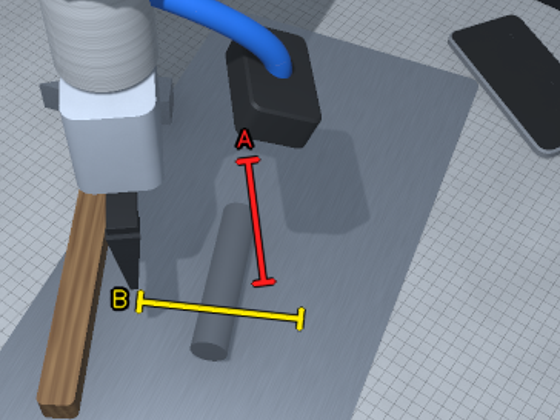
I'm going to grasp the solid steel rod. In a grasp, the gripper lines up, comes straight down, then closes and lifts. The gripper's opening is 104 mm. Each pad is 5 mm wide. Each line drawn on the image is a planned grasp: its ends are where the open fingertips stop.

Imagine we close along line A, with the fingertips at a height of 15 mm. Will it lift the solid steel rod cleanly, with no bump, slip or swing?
No.
